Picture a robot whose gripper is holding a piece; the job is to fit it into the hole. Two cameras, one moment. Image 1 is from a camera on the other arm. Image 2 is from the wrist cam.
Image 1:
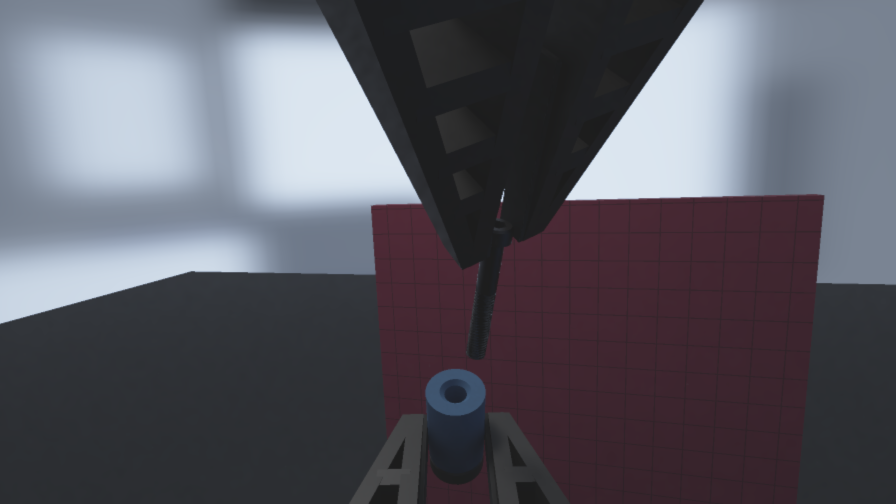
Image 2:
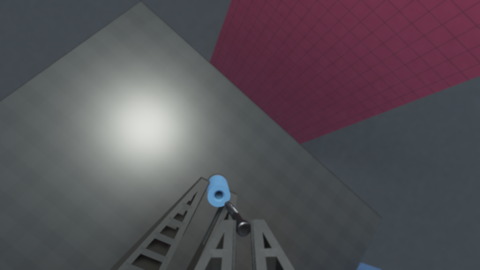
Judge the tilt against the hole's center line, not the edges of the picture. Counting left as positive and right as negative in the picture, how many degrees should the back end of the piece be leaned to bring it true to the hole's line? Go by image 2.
8°

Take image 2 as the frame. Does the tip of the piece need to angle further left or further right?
Further right

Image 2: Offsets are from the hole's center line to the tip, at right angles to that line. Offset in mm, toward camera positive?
-1.7 mm

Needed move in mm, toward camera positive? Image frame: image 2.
1.7 mm

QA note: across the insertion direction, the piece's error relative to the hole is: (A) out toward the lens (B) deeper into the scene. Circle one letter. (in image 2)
B

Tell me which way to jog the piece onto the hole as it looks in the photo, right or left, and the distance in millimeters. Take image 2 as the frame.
Left, 3.9 millimeters

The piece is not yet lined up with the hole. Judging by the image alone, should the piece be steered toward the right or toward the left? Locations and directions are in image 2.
Toward the left
